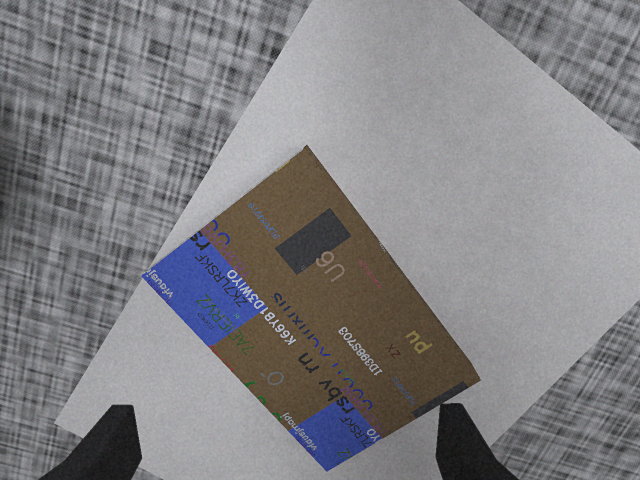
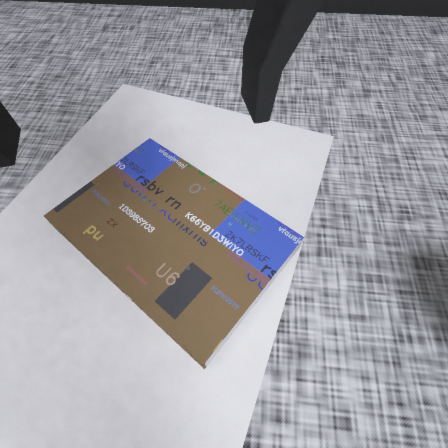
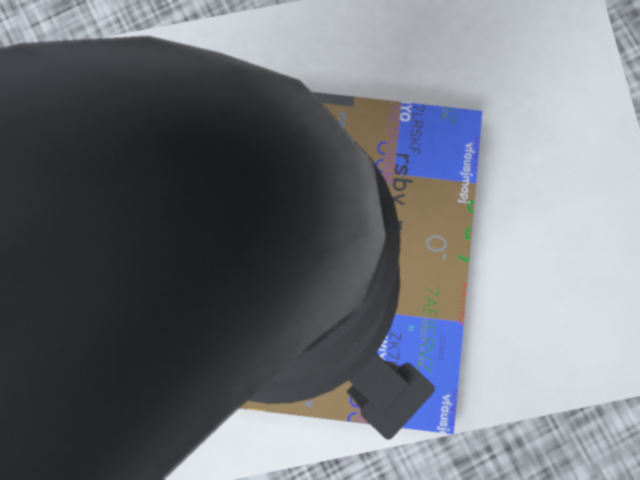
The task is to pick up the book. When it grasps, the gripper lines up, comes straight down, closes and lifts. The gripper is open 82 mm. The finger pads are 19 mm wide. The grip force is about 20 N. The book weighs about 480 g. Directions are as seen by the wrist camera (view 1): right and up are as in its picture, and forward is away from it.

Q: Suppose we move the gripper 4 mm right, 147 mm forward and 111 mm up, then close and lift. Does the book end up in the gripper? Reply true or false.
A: false
